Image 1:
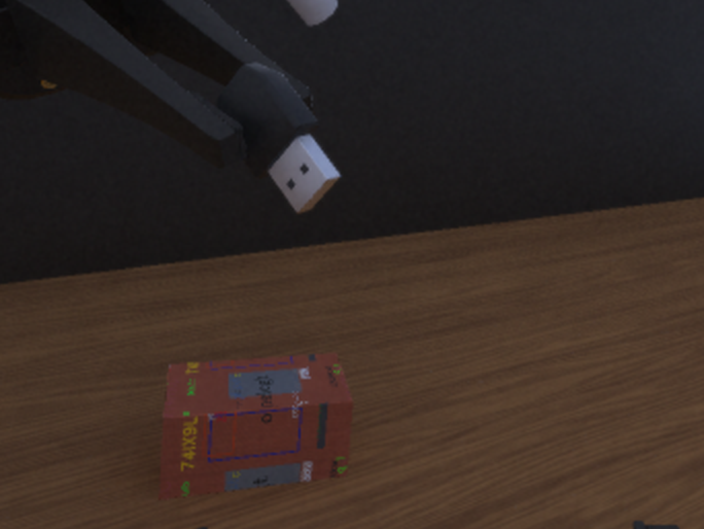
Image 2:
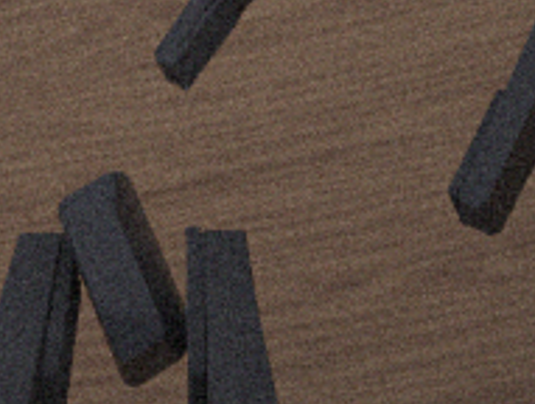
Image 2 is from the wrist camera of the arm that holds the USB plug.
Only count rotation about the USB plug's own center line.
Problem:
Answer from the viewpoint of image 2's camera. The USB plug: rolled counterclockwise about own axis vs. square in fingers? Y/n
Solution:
yes
